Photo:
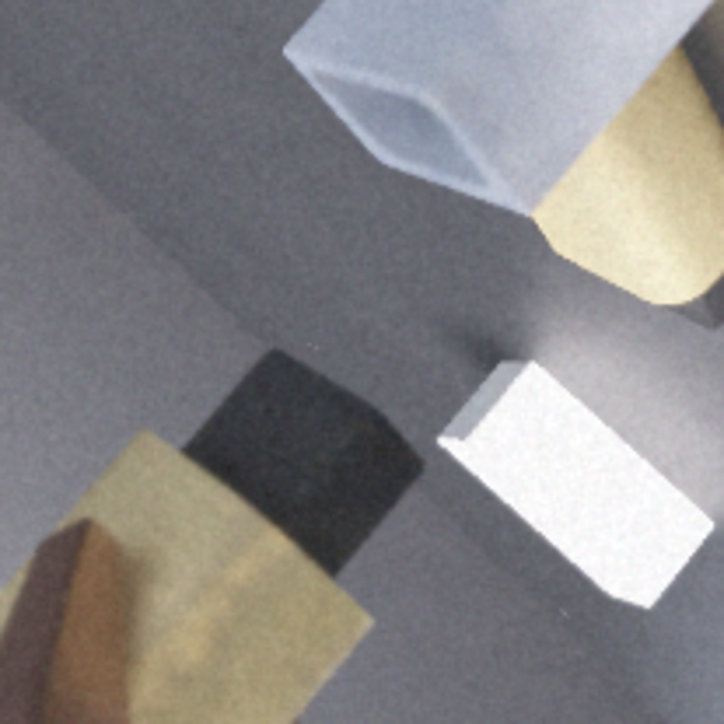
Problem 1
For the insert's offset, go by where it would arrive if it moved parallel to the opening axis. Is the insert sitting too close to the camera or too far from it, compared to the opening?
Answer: Too far
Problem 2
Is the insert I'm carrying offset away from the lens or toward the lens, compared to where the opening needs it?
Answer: It's offset away from the lens.
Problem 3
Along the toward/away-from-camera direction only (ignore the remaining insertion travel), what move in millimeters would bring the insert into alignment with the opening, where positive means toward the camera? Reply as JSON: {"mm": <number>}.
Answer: {"mm": 10}
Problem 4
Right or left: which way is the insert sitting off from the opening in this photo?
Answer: right
